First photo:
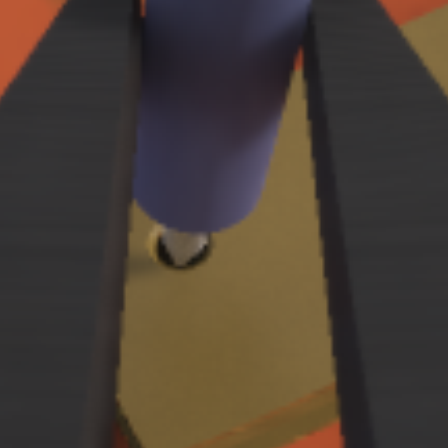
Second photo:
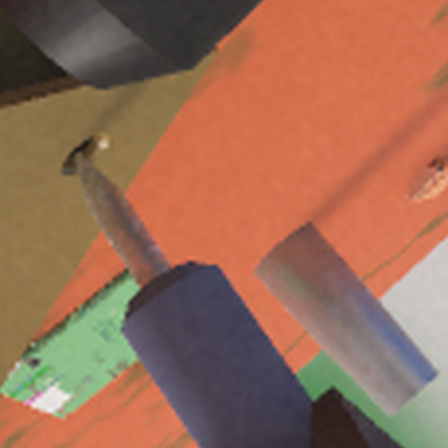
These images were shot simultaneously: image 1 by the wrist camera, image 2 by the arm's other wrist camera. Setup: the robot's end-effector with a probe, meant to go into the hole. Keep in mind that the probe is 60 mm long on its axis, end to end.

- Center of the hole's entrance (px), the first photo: (180, 243)
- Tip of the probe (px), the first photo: (179, 264)
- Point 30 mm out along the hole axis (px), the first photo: (170, 90)
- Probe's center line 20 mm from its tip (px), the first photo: (196, 172)
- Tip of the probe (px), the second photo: (75, 153)
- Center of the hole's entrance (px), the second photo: (85, 155)
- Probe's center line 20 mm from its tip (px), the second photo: (173, 303)
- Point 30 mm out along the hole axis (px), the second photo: (256, 359)
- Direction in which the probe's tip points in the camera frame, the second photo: [-0.58, -0.77, 0.26]
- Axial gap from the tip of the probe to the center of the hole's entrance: 0 mm
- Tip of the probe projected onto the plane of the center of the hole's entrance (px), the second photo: (74, 152)
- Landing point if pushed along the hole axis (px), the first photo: (179, 265)
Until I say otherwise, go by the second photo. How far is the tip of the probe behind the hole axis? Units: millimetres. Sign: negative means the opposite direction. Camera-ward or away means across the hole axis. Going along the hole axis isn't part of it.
-3
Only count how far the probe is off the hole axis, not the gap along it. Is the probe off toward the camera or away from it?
toward
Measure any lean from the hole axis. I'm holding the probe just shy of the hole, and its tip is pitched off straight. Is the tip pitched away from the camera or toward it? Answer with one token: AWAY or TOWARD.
TOWARD
